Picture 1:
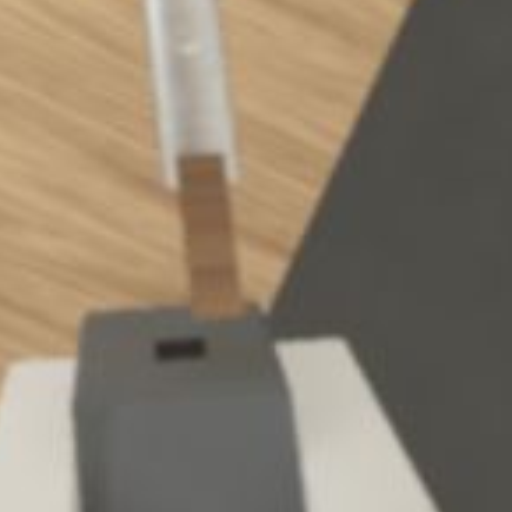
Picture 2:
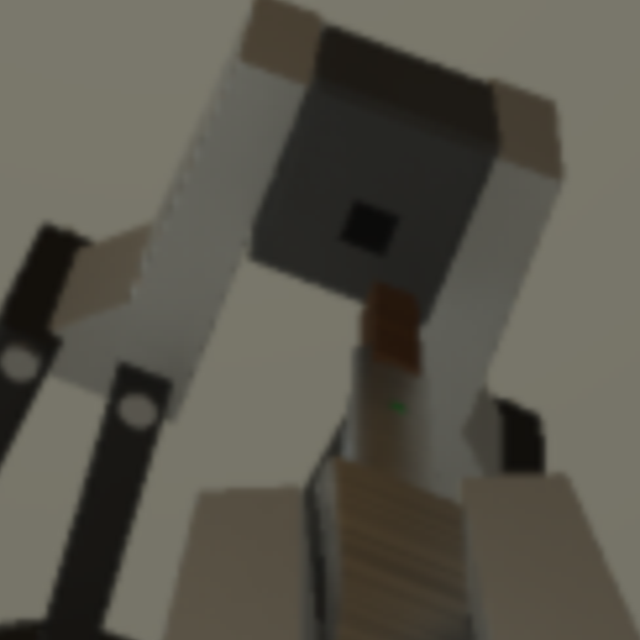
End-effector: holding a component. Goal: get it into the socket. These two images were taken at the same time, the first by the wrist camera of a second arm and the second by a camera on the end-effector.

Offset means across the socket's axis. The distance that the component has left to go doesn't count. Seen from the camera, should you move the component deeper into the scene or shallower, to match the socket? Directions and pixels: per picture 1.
Deeper
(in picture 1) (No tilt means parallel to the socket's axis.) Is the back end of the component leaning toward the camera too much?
No
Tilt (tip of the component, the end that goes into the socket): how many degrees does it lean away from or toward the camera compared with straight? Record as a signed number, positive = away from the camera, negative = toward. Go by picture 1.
-4°
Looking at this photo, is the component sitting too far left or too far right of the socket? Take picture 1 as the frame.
It's sitting too far right.
